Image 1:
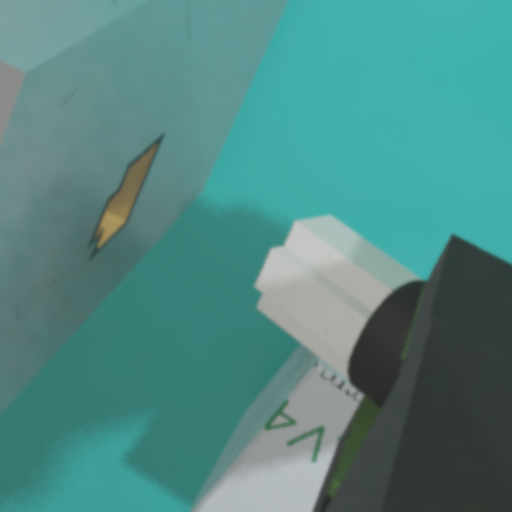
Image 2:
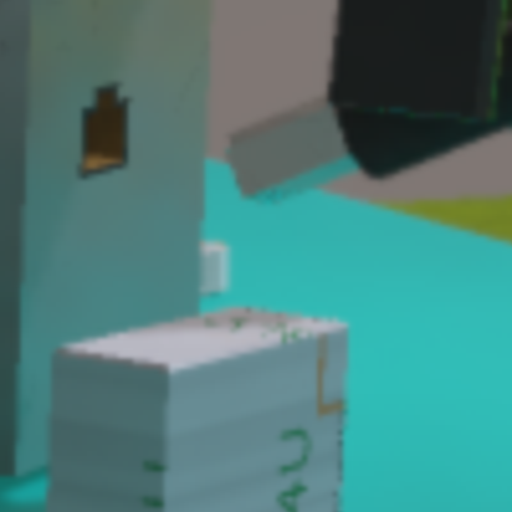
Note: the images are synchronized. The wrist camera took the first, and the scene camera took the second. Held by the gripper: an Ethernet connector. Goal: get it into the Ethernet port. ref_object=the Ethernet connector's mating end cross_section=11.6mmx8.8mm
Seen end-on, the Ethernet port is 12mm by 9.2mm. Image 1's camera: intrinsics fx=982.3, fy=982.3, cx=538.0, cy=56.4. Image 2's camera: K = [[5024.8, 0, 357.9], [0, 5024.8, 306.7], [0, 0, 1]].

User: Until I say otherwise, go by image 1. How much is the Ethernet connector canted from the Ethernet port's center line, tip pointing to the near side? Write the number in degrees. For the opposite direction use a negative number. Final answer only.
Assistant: -26
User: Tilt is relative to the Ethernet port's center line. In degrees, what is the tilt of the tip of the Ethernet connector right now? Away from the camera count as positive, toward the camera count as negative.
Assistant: +26°
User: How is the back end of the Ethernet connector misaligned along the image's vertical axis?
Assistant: Tilted down
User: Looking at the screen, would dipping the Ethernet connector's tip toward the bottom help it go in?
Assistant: Yes
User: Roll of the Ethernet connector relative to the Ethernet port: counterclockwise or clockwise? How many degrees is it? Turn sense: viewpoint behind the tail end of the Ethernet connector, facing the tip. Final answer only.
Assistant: clockwise, 11 deg
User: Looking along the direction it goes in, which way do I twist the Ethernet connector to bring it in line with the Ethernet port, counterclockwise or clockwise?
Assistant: Twist it 11° counterclockwise.
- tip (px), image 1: (293, 259)
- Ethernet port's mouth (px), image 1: (127, 195)
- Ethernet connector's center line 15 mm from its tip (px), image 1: (387, 329)
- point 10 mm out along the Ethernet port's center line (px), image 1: (207, 235)
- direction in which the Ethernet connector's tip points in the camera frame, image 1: [-0.80, -0.45, 0.39]
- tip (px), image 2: (248, 177)
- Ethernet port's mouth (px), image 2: (104, 137)
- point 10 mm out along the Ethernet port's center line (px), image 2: (177, 145)
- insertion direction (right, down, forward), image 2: [-0.93, -0.11, 0.36]
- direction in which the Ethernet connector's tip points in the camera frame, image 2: [-0.89, 0.36, 0.27]
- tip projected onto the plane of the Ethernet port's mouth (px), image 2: (103, 162)
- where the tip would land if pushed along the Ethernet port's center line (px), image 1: (140, 183)
